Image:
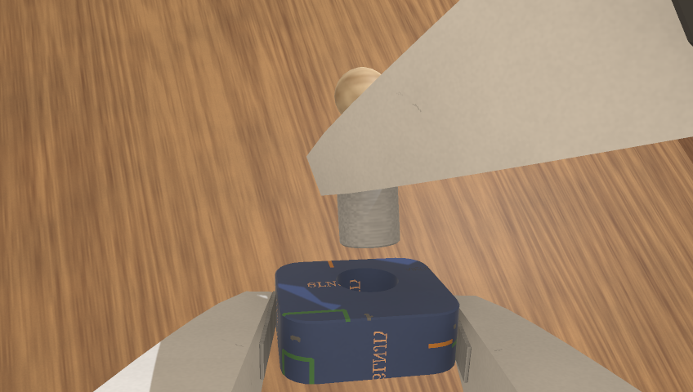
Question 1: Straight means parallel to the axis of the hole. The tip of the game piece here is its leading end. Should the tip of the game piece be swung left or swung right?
It should be swung left.
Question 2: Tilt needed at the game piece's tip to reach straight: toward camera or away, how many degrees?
Away, 7°
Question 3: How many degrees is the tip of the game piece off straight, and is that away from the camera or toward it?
7°, toward the camera
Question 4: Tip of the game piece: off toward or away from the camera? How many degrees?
Toward, 7°
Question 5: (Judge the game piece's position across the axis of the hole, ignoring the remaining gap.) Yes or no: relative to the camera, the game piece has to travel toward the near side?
No
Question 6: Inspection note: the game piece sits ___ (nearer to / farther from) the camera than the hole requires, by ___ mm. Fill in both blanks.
Nearer to, 2 mm
